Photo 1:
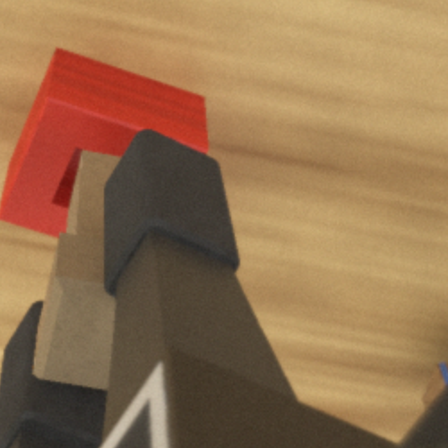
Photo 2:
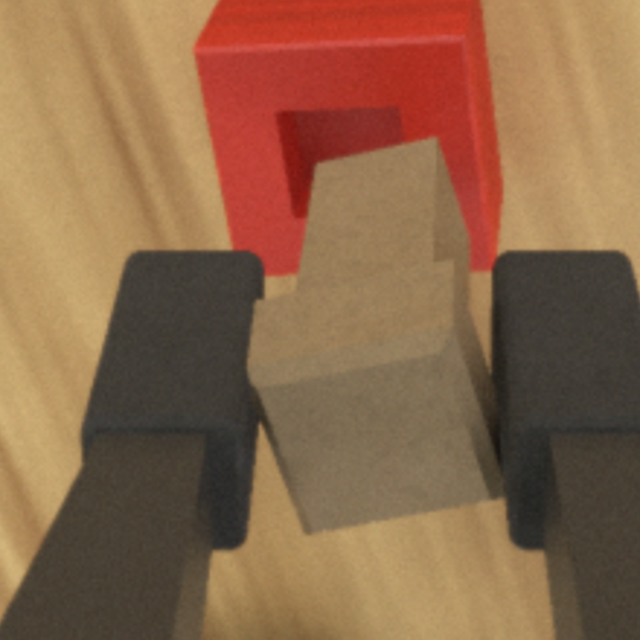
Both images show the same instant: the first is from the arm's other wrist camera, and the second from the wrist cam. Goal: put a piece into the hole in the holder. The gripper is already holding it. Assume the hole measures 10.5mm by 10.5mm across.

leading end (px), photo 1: x=112, y=188
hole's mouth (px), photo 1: x=99, y=187
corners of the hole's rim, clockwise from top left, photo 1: x=75, y=147, x=149, y=170, x=121, y=225, x=50, y=203
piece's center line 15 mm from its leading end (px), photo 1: x=110, y=269
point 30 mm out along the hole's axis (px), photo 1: x=83, y=377
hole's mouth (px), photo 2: x=345, y=163
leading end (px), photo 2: x=393, y=202
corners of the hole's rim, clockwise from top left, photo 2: x=274, y=111, x=399, y=106, x=415, y=215, x=293, y=218
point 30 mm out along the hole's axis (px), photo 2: x=270, y=425
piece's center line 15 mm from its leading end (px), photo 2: x=384, y=326
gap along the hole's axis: 5.1 mm
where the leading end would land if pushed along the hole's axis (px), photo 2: x=401, y=166
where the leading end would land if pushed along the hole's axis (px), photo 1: x=114, y=163
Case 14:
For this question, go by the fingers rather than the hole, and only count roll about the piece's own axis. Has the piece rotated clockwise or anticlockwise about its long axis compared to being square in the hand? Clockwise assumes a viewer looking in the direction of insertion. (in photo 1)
anticlockwise
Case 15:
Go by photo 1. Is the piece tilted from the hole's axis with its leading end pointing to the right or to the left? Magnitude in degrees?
1° left
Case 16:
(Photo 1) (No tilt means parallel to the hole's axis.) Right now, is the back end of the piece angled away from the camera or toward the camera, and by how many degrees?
Toward the camera, 5 degrees
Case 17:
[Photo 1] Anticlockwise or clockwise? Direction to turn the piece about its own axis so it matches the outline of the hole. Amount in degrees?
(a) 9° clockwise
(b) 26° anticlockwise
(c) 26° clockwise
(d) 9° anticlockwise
a
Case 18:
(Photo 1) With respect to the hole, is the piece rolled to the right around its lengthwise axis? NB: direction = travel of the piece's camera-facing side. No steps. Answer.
no
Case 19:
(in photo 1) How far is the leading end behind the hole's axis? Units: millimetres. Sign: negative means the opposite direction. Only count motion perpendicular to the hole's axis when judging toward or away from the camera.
-4.4
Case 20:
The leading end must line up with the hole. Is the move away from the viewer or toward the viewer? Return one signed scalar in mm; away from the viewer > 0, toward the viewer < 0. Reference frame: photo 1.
+4.4
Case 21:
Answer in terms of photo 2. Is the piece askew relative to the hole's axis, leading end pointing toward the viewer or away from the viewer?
away
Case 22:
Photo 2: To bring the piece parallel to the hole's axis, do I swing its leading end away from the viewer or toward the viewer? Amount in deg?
2° toward
